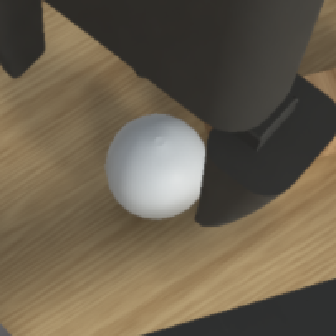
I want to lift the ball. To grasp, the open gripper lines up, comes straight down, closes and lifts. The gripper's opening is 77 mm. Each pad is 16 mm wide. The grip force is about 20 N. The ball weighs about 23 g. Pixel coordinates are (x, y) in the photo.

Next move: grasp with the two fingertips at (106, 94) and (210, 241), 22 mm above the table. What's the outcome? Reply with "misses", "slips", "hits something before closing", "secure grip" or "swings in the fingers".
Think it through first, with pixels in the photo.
Way in: clear.
The fingers overlap it by 20 mm from their tips.
Width at the pads: 41 mm
Once gripped, the pads press on it about 10° from head-on.
Weight: about 23 g
Center of mass: (156, 167), 0 mm horizontally from the middle of where it's gripped
The pads can hold that.
Answer: secure grip
